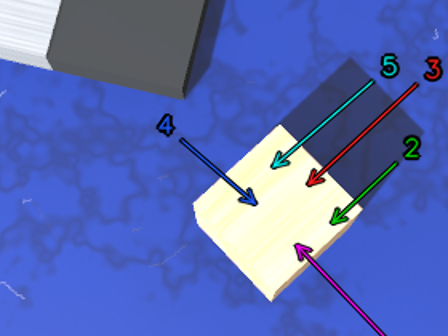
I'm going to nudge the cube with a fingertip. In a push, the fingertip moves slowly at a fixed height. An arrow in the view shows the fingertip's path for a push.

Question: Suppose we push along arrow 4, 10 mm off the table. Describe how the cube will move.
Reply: It slides along with almost no turn.
